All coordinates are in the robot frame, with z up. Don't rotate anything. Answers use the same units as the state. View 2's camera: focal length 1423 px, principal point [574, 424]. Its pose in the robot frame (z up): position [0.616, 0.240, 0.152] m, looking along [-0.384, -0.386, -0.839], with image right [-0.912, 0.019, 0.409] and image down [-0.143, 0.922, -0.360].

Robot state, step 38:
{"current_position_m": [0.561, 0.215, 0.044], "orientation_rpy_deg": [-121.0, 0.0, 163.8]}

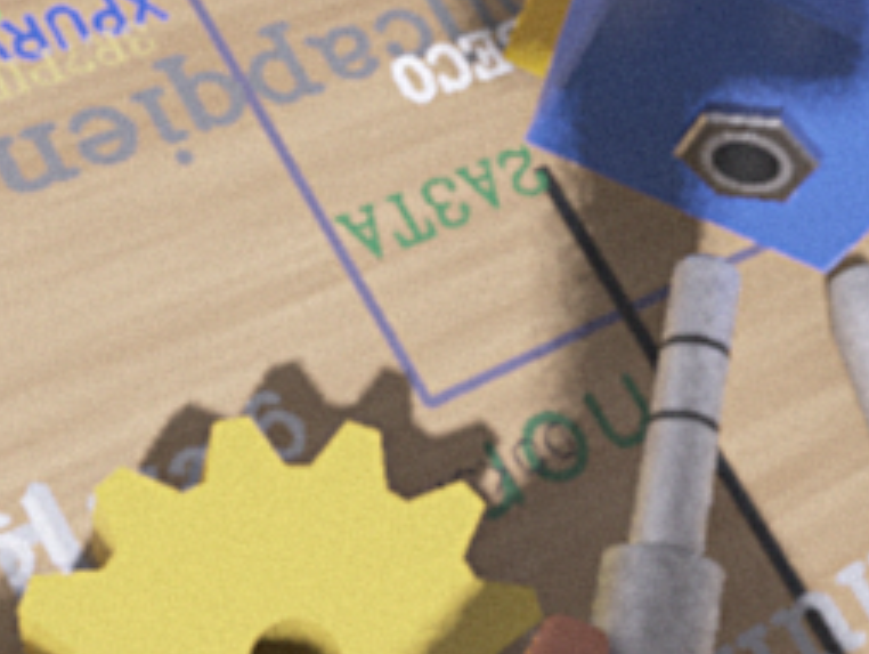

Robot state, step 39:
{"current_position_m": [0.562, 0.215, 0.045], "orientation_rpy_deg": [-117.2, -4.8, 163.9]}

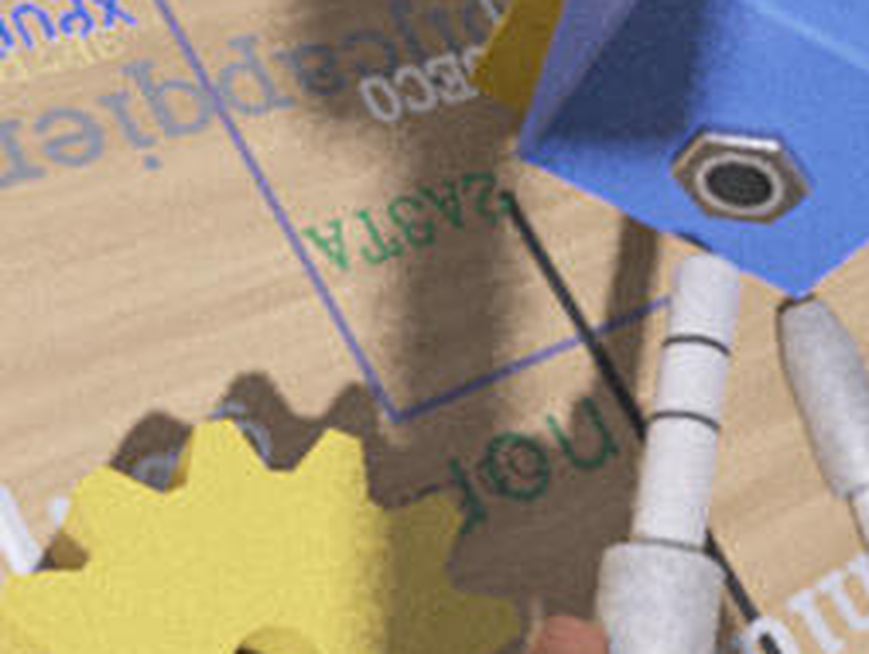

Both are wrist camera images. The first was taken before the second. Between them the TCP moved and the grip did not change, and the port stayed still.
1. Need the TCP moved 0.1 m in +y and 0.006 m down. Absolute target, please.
[0.562, 0.315, 0.039]
